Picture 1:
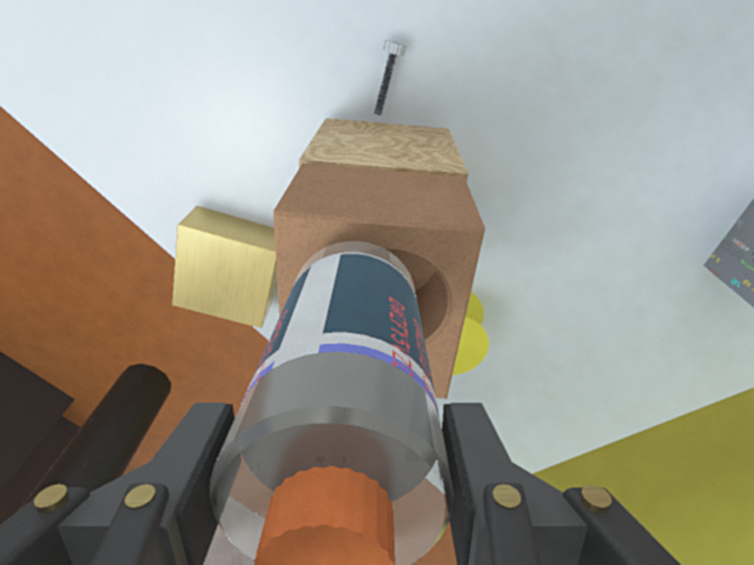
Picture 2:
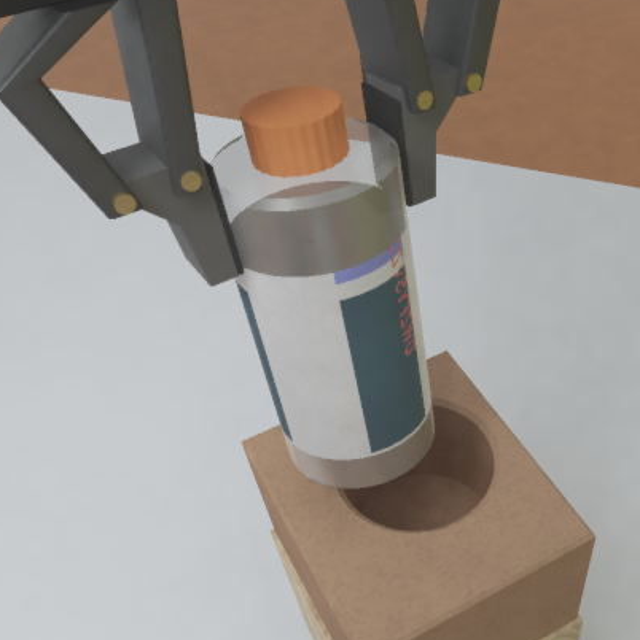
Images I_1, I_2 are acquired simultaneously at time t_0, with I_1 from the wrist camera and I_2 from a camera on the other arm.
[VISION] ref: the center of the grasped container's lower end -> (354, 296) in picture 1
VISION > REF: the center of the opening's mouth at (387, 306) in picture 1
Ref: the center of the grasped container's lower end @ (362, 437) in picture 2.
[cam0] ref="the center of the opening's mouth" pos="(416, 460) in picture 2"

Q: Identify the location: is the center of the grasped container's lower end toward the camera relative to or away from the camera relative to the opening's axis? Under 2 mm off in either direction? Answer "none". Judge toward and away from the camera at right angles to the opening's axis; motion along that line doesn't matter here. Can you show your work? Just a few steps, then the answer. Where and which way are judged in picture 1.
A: Picture 1: leading end at (354, 296), opening at (387, 306)
Picture 2: leading end at (362, 437), opening at (416, 460)
Let g be the gap along the axis, d the offset away from picture 1's camera, and s the offset to the right in picture 1
s ≈ -13.9 mm
In picture 1 it looks -3.5 mm out along the axis: 0.58 g + 0.82 d + 0.05 s = -3.5
In picture 2 it looks 9.3 mm out along the axis: 0.58 g - 0.74 d + 0.33 s = 9.3
Solving: g = 10.3 mm, d = -10.7 mm
So: Toward
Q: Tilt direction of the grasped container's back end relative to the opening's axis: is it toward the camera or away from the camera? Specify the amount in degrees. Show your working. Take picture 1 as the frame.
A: If it were straight, the grasped container would be seen about 34° from end-on
It's seen about 25° from end-on
Its back end leans 34 - 25 = 9° toward the camera, so its leading end points away from the camera
So: 9° toward
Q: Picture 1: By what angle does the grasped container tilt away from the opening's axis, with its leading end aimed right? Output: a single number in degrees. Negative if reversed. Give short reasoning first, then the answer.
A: Leading end at (354, 296)
50 mm back along its center line: (347, 367)
If it were straight, that would be at (341, 387)
The difference has a component of 4.2 px right
At about 3.3 px/mm, that's 4.2 / 3.3 = 1.3 mm
Its back end leans asin(1.3 / 50) = 1° that way, so its leading end points left
So: -1
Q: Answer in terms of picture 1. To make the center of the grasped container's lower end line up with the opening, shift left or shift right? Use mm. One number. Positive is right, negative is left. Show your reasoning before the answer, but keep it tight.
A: Leading end at (354, 296), opening at (387, 306)
Gap along the axis ≈ 10.4 mm
Pushed straight in, it lands at (356, 283)
Its miss has a component of 32.2 px left
Scale that way ≈ 2.32 px/mm
Offset = 32.2 / 2.32 = 13.9 mm
So: 13.9
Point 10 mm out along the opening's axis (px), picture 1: (386, 320)
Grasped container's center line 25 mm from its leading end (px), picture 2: (350, 381)
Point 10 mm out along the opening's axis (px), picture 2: (414, 443)
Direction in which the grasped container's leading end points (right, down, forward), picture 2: [0.07, 0.71, 0.70]
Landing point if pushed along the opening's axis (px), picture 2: (366, 455)
